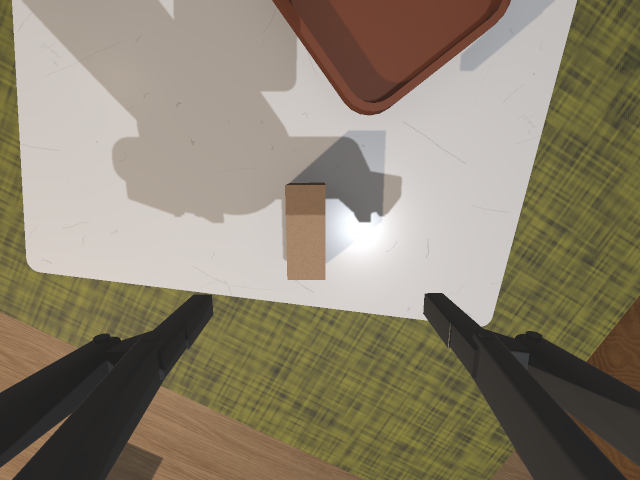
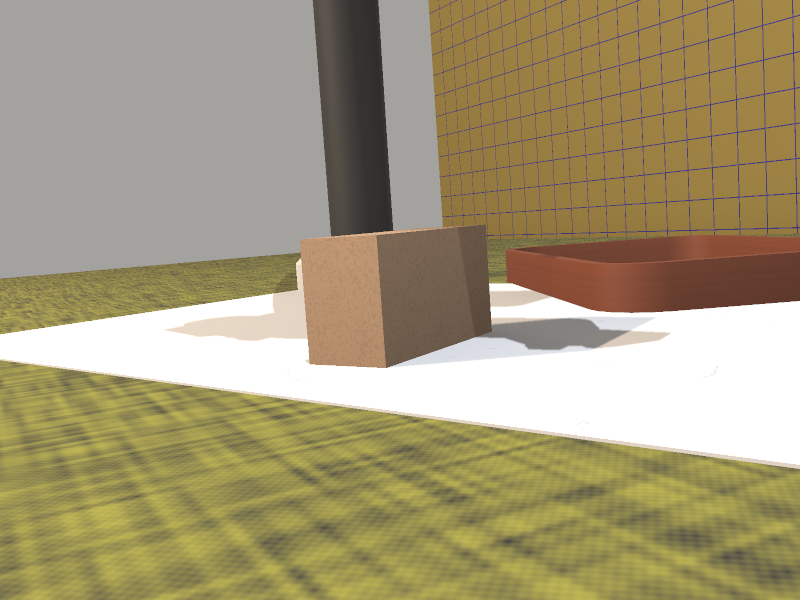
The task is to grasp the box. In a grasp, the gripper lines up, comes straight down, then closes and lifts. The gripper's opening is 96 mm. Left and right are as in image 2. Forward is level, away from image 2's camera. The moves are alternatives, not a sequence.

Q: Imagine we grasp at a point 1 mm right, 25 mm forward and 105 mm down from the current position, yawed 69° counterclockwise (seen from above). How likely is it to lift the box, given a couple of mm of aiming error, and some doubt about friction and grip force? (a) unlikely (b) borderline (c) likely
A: b

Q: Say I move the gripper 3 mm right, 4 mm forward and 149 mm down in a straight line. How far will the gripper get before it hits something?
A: About 125 mm

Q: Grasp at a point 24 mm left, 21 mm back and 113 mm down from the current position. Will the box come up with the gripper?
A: No

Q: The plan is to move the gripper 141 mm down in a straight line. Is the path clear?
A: No.

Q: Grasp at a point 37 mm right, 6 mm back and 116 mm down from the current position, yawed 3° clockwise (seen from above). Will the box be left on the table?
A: Yes

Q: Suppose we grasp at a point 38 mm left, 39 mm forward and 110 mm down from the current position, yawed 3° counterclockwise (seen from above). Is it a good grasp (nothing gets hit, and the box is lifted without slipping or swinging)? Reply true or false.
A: false

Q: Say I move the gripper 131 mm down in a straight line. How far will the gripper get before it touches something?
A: About 125 mm
